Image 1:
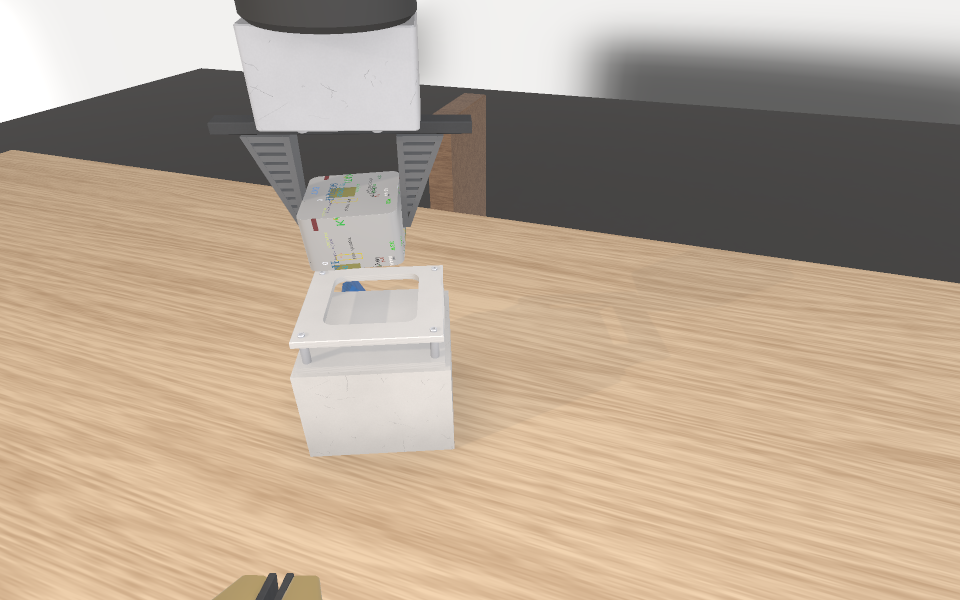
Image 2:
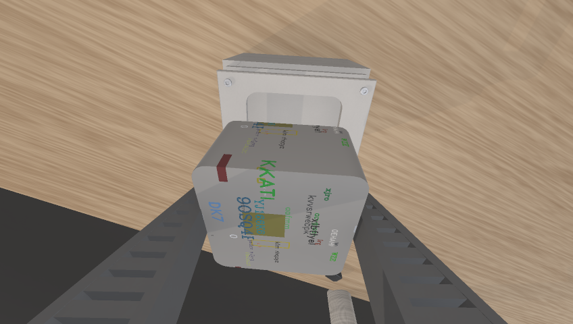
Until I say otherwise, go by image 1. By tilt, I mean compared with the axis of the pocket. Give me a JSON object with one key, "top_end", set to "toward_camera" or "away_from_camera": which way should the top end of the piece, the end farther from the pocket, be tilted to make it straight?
{"top_end": "away_from_camera"}

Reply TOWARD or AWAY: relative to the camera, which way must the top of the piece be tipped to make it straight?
AWAY

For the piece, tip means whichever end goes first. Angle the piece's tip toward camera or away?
toward

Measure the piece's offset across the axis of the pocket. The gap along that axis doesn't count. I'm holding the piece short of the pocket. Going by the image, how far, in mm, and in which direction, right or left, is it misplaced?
2.8 mm, left

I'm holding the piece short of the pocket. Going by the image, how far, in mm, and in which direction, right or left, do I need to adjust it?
2.8 mm, right

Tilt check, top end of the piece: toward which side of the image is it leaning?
Left

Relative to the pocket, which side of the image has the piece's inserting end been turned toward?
Right
